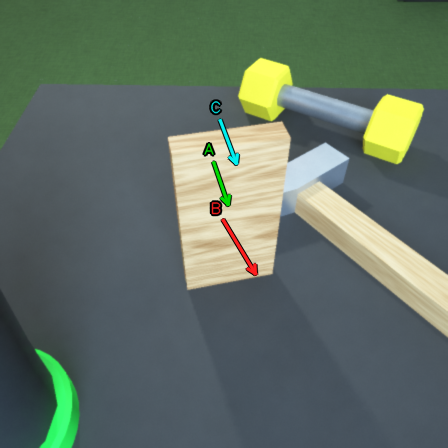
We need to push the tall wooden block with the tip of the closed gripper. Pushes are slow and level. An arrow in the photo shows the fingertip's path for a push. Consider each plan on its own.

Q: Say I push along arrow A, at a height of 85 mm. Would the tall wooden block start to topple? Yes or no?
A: Yes

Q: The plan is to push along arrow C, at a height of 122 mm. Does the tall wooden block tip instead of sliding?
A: Yes
